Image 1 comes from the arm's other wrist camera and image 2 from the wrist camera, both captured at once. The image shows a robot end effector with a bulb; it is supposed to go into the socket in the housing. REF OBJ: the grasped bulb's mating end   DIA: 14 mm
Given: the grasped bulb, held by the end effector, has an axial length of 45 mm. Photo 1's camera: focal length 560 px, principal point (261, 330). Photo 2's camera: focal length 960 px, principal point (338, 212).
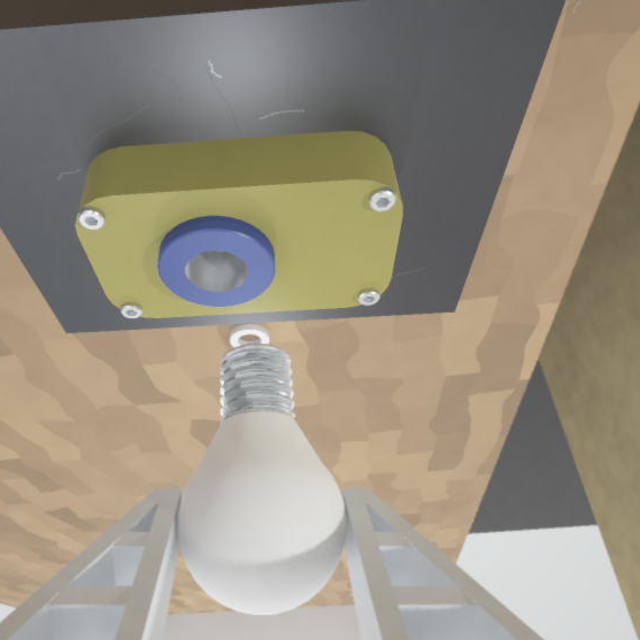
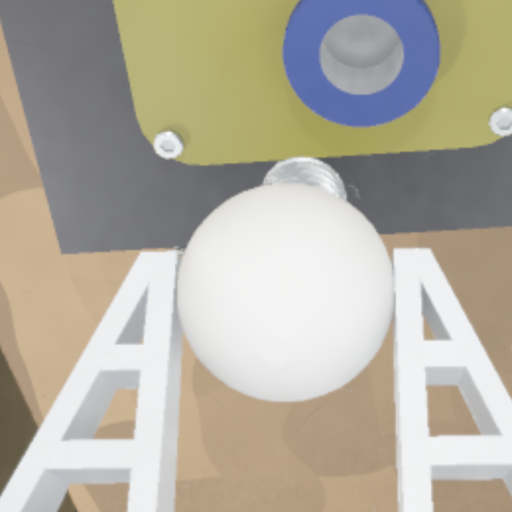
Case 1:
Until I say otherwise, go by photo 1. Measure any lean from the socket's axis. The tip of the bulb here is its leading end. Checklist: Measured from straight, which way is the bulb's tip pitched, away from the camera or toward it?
The tip is pitched 4° toward the camera.
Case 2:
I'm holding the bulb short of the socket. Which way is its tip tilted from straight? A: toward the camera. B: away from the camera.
A
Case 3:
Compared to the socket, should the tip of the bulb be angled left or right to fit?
Right.
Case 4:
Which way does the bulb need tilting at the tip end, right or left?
Right
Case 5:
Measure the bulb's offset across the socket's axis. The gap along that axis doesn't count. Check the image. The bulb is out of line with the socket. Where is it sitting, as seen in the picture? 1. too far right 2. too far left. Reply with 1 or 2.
1
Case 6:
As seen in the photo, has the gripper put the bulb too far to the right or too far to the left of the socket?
It has put it too far to the right.
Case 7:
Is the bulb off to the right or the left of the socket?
It's off to the right.
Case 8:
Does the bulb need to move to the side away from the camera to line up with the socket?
Yes
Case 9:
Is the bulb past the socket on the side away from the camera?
No
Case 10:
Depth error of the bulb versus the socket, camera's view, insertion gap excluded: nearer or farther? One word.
nearer
